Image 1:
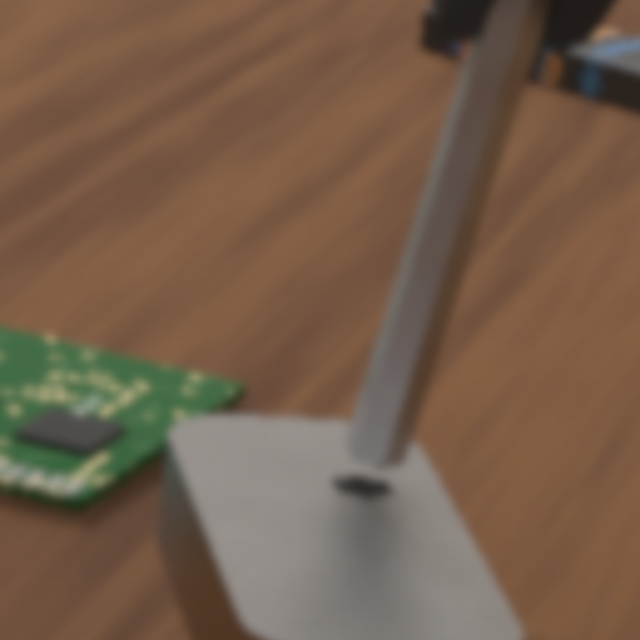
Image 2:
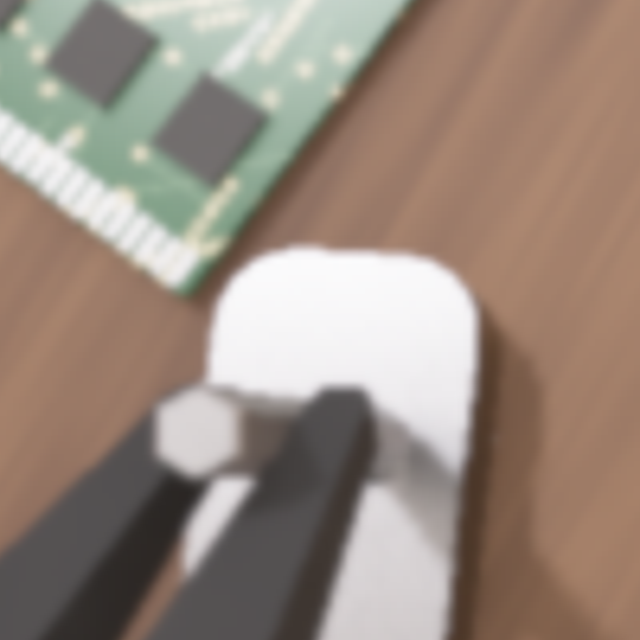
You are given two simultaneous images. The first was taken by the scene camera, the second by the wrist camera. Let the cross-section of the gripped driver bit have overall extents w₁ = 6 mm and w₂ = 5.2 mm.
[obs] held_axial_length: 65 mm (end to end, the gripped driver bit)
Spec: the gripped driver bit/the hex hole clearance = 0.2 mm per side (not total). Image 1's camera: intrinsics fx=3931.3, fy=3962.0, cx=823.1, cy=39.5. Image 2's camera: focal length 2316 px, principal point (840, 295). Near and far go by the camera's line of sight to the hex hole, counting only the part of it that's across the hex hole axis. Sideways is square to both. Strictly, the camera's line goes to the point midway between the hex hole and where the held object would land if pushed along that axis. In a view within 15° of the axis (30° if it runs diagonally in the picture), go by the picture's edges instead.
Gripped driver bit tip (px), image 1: (373, 456)
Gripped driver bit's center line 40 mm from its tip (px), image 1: (497, 62)
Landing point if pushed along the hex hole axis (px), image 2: (388, 441)
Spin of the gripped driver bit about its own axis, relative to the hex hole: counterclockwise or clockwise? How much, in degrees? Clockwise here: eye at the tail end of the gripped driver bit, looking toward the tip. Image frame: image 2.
Counterclockwise, 2.9°
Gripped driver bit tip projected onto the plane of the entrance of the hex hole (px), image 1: (369, 482)
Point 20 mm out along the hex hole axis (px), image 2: (306, 423)
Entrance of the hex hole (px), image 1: (362, 486)
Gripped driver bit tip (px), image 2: (380, 437)
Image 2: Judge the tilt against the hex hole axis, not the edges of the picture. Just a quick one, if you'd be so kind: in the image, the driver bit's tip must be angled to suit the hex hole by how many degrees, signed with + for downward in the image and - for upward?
+3.7°
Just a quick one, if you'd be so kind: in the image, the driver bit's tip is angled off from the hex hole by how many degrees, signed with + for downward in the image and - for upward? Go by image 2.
-3.7°
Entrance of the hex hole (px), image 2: (378, 452)
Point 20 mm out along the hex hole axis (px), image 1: (391, 280)
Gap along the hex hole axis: 2.6 mm
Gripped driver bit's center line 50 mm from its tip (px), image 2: (251, 434)
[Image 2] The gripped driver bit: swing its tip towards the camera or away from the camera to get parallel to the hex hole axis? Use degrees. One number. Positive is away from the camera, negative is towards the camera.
-9.1
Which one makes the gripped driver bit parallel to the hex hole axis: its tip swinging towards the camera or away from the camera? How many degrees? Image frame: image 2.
Towards, 9.1°
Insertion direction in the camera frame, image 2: [0.10, 0.18, 0.98]
